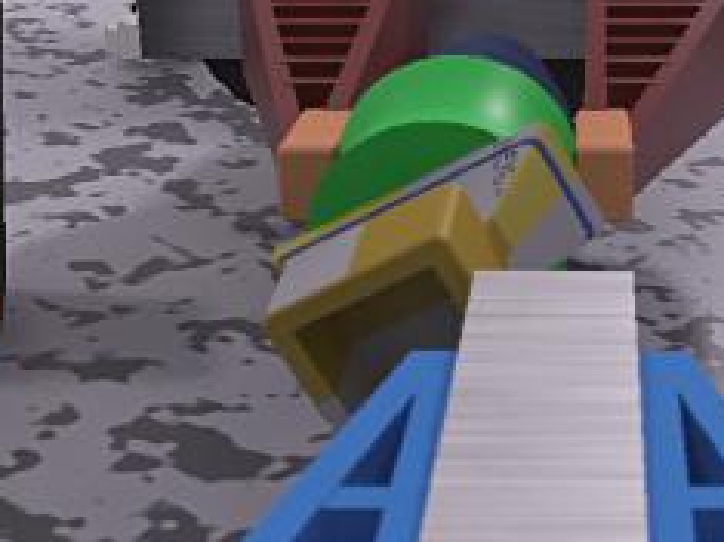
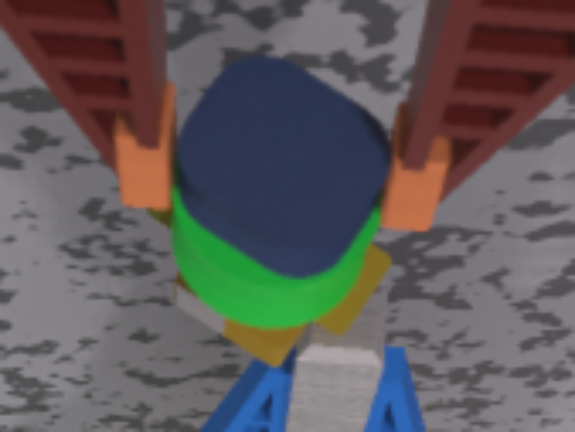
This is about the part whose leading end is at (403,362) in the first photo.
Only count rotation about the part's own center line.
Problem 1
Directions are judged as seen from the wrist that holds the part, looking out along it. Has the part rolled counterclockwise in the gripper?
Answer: no
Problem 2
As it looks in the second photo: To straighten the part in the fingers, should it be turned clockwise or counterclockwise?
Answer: counterclockwise
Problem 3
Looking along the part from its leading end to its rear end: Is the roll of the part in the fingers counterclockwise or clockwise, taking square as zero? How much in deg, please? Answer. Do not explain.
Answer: counterclockwise, 28.1°
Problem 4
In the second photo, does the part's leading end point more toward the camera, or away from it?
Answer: away
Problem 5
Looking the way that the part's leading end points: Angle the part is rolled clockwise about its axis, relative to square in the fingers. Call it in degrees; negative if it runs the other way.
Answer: 28.1
